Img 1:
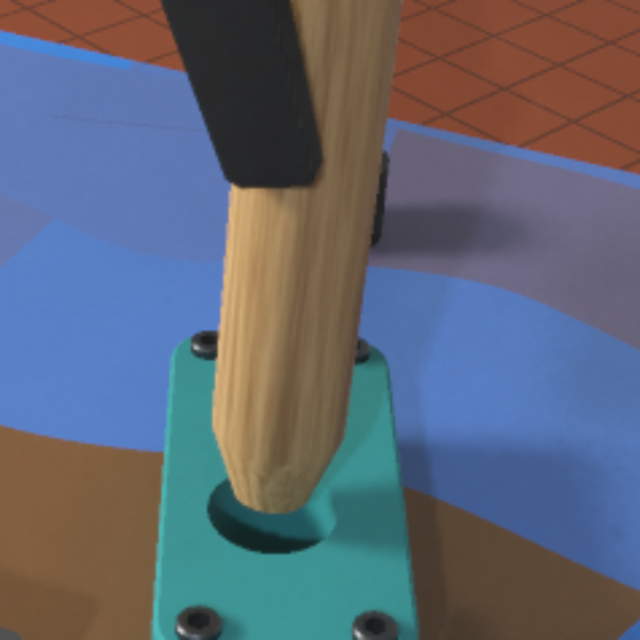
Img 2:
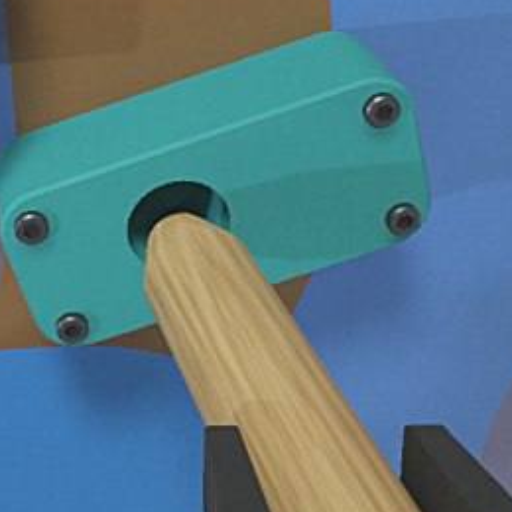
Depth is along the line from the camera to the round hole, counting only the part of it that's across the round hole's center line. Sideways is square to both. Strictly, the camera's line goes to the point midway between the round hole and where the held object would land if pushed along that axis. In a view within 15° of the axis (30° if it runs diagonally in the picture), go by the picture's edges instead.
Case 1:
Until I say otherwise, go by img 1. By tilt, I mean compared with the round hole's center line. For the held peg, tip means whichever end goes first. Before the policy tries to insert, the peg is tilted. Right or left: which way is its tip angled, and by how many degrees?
Left, 2 degrees
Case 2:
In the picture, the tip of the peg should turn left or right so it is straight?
right
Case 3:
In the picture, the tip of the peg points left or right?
left
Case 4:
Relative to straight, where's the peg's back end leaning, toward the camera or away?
It's leaning away from the camera.
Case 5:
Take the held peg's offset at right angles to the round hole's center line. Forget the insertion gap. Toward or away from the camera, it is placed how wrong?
Too much toward the camera
